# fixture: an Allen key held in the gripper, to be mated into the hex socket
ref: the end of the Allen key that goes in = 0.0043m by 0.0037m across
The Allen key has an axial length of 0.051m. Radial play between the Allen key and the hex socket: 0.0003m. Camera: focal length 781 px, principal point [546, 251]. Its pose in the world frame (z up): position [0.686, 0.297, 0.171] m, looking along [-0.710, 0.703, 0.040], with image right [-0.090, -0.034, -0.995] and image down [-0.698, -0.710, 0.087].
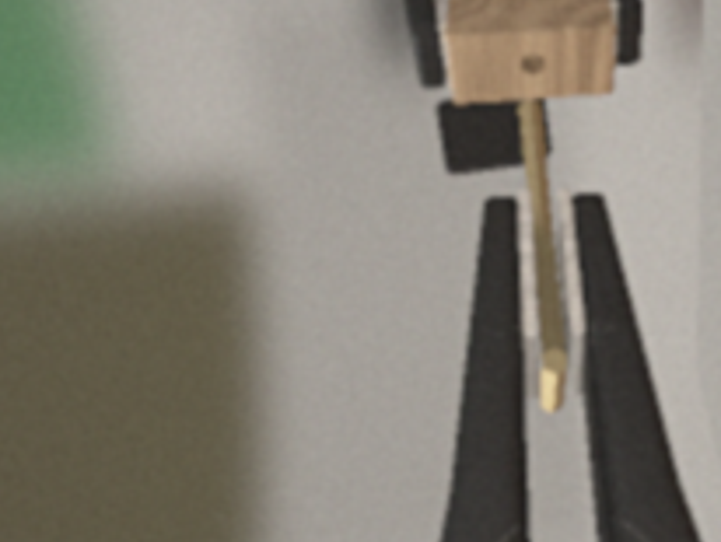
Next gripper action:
Swing the Allen key's back end 2° left and 17° closer to the camera, pivoting on its tip. Move the Allen key 0.9 mm right and 1.5 mm closer to the camera. Then guide it straight in.

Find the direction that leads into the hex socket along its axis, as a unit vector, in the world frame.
[0.00, 1.00, 0.01]

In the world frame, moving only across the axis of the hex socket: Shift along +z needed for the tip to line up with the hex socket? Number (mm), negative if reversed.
-0.9

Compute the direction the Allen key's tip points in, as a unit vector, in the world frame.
[0.29, 0.96, 0.02]

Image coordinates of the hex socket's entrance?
[533, 64]

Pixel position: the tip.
[530, 105]

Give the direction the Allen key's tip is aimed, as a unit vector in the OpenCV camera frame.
[-0.08, -0.88, 0.47]

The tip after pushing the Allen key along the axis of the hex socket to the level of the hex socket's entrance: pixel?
[528, 71]

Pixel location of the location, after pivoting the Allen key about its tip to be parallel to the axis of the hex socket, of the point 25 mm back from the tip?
[534, 198]

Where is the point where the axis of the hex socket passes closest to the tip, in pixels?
[534, 98]

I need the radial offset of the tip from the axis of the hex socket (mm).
1.7
